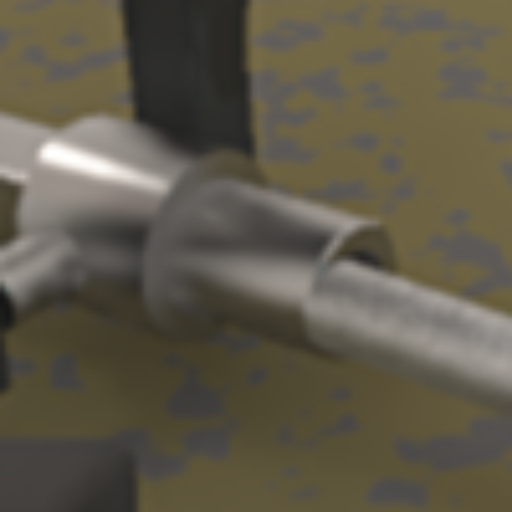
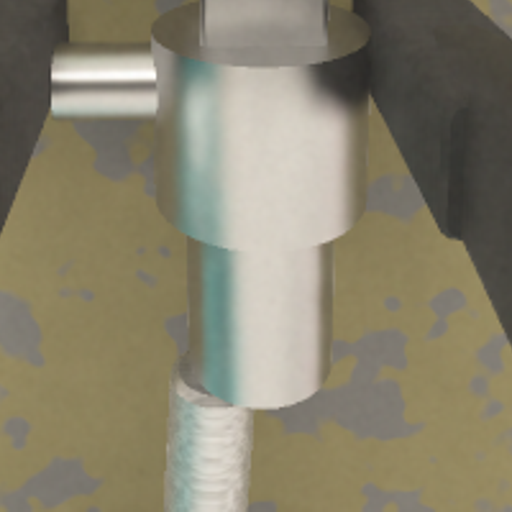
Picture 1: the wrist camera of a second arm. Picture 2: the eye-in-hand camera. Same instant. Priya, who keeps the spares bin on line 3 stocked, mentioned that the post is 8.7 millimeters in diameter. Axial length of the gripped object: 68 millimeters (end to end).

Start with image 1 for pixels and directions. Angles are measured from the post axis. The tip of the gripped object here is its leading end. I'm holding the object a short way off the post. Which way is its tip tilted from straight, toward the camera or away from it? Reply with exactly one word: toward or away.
away
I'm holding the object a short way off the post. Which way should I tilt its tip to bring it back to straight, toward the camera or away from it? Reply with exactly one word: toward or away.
toward
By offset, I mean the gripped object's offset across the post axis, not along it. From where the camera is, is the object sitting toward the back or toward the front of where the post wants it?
back
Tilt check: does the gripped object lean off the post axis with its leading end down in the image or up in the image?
Up
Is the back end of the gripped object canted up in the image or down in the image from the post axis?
Down
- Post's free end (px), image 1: x=329, y=301
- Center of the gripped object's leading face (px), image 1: x=355, y=291
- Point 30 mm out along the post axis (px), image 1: x=108, y=221
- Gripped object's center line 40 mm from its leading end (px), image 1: x=56, y=200
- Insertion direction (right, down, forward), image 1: [0.85, 0.27, -0.45]
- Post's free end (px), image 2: x=213, y=369
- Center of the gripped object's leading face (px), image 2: x=259, y=356
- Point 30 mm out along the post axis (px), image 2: x=230, y=88
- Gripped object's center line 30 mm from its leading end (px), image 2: x=260, y=79
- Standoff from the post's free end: 1 mm
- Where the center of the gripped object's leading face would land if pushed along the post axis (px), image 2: x=259, y=361
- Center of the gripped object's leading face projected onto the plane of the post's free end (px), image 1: x=360, y=293
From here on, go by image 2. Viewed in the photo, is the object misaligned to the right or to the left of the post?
Right
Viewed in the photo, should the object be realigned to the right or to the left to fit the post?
Left
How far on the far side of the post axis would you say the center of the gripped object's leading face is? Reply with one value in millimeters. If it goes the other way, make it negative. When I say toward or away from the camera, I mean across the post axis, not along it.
2
